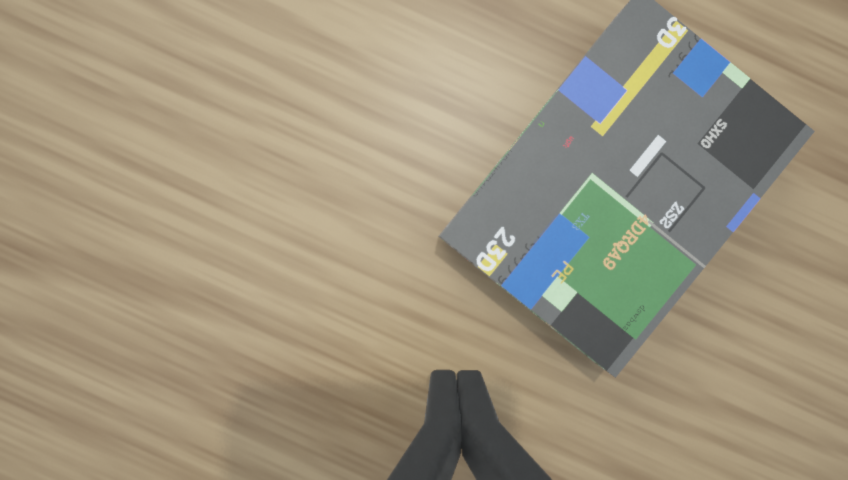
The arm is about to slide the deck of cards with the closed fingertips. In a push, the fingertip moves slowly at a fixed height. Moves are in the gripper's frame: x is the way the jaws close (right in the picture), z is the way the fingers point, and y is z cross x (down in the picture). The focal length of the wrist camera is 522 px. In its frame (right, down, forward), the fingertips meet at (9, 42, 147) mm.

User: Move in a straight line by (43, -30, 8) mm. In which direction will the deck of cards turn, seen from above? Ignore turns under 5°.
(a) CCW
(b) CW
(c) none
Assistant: a
